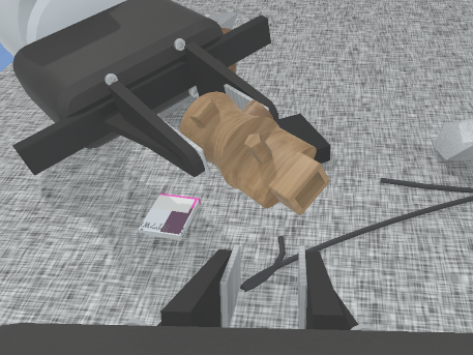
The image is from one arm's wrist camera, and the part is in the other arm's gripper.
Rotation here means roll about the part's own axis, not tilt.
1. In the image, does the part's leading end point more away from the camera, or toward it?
toward

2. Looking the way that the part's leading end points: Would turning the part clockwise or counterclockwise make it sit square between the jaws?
counterclockwise

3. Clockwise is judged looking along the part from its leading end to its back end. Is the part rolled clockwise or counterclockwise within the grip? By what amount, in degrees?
19° counterclockwise

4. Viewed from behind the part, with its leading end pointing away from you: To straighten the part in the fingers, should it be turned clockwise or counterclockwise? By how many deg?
19° counterclockwise
